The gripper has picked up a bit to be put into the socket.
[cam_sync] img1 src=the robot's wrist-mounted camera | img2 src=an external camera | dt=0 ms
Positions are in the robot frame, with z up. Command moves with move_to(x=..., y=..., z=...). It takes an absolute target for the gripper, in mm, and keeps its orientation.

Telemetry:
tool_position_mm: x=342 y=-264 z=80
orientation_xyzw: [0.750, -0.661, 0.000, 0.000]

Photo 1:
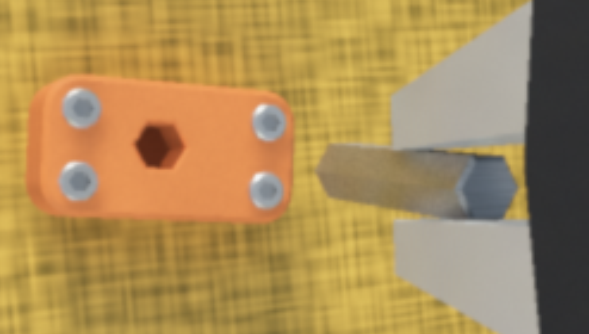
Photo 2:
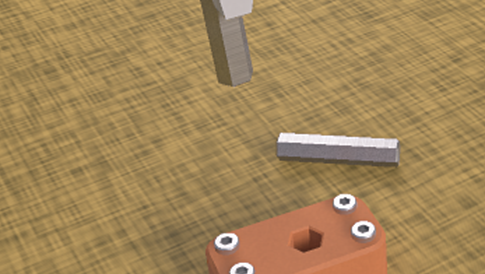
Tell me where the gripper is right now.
x=342 y=-264 z=80
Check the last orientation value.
[0.750, -0.661, 0.000, 0.000]
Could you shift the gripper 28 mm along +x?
move_to(x=370, y=-264, z=80)
